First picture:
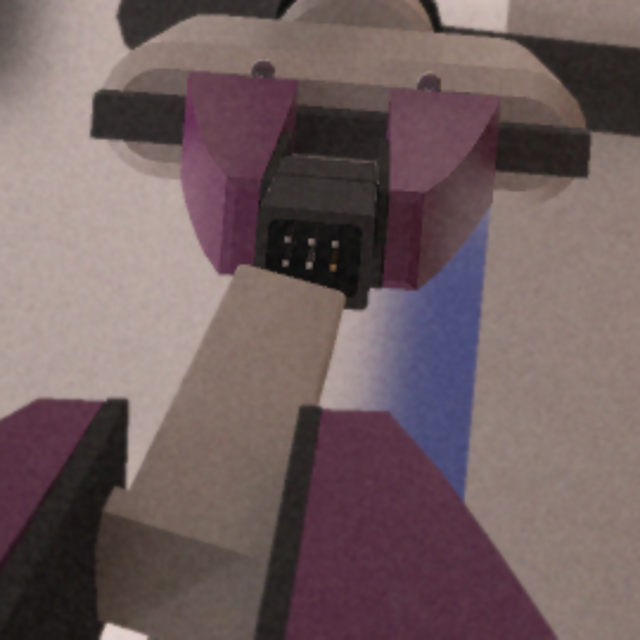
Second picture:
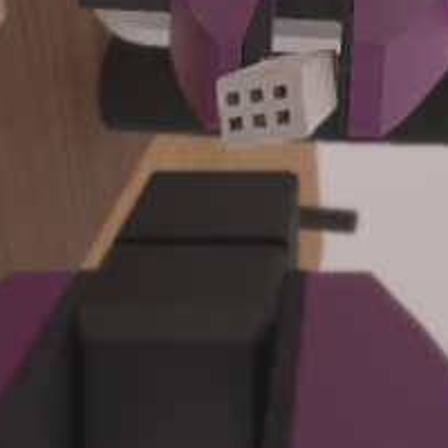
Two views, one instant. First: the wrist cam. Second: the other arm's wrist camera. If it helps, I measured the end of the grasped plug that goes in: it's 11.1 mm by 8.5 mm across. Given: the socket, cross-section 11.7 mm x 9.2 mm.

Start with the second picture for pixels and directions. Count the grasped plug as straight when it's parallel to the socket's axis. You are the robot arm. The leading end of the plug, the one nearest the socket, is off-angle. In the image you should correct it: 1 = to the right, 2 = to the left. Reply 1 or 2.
1

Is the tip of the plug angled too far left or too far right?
Too far left

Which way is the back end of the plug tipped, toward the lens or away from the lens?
Away from the lens

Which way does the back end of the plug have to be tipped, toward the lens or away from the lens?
Toward the lens

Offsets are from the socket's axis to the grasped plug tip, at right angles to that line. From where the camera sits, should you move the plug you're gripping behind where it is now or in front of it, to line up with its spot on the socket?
Behind
